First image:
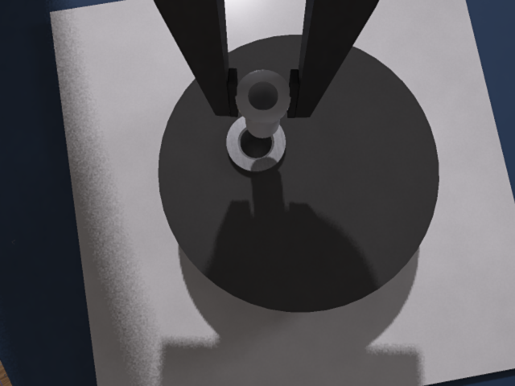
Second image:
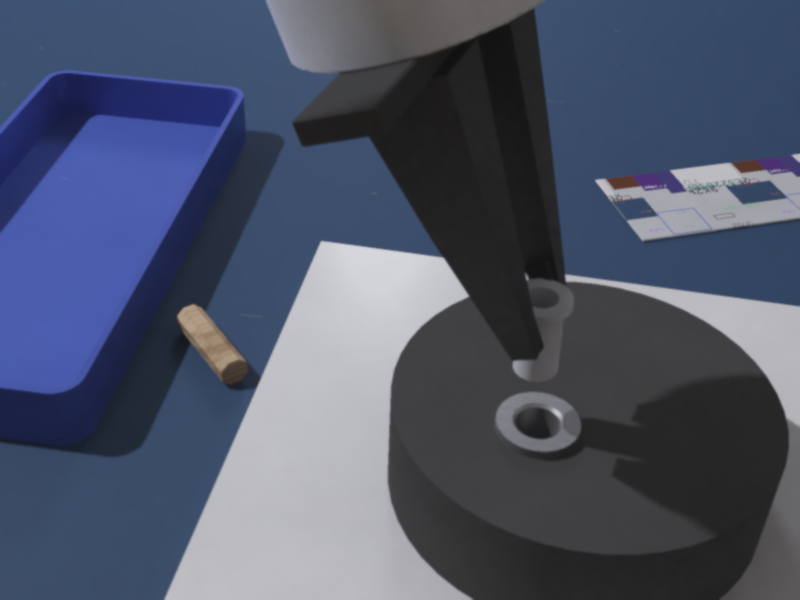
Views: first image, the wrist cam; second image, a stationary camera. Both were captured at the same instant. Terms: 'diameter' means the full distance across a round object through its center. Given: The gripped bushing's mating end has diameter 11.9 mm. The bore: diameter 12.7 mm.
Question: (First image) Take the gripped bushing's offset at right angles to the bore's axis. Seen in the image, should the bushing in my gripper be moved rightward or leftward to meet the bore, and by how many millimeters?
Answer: Leftward, 2 mm
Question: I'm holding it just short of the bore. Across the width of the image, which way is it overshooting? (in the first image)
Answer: To the right.
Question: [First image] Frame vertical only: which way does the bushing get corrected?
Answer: Toward the bottom
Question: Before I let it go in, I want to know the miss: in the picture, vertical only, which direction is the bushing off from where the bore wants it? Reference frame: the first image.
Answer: Up
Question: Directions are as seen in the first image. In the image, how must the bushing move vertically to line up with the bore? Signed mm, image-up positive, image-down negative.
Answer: -3 mm
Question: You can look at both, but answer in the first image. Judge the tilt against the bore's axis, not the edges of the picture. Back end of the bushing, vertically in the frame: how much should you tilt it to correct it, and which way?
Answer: 2°, down
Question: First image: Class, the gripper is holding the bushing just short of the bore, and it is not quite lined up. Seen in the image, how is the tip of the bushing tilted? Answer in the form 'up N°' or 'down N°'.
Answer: down 2°
